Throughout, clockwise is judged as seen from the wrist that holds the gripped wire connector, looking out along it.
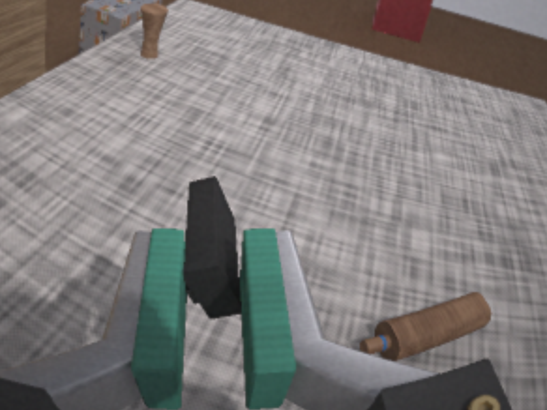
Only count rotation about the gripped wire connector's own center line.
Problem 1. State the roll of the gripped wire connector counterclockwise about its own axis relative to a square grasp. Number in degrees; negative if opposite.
18.2
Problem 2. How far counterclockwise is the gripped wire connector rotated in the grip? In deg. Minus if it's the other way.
18.2
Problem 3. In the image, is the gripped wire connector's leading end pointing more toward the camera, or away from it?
away
